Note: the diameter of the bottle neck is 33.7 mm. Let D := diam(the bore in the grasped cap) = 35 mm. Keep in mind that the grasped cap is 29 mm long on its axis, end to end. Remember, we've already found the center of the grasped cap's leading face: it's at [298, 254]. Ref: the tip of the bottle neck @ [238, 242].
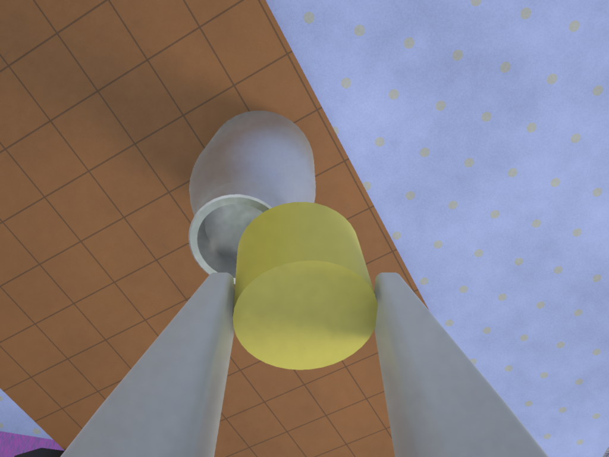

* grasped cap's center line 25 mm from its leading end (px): [305, 308]
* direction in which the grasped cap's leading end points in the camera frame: [-0.08, -0.53, 0.84]
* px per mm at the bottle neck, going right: 3.0
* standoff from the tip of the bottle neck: 12.3 mm
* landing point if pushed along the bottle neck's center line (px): [299, 237]

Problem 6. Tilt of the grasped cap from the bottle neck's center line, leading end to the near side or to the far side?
near side

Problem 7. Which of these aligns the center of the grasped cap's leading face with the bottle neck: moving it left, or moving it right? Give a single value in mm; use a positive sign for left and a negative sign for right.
+19.7

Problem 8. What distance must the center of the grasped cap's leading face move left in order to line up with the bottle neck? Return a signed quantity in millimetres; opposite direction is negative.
+19.7

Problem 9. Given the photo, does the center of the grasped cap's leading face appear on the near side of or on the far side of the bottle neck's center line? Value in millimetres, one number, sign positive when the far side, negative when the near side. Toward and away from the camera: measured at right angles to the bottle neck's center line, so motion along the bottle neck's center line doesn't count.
-5.1

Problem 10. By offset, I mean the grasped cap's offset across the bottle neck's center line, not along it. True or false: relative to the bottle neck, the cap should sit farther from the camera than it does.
True

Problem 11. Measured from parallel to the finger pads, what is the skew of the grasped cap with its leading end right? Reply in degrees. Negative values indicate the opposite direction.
-4

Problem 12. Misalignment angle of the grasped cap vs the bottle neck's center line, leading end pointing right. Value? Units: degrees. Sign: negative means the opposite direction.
-6

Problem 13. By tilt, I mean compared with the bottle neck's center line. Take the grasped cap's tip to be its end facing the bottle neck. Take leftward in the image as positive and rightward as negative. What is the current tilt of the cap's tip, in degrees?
6°
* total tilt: 10 degrees
